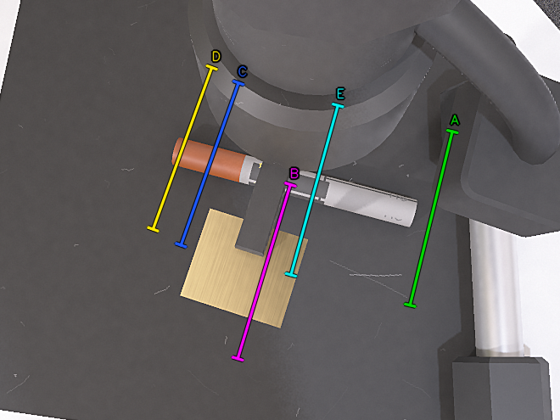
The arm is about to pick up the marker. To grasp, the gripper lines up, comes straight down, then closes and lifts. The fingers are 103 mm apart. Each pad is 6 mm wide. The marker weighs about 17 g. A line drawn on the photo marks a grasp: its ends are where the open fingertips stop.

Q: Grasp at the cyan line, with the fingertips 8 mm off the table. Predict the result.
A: It's held firmly, and lifts cleanly.
